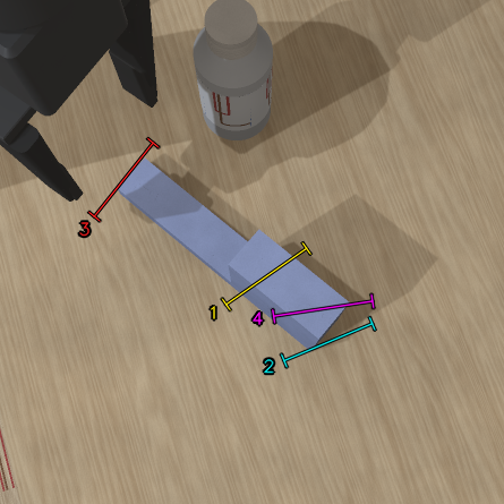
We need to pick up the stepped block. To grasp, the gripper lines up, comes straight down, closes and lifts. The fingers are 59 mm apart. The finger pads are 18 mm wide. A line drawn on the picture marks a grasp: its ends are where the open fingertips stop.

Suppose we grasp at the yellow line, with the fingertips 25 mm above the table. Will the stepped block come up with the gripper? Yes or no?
Yes
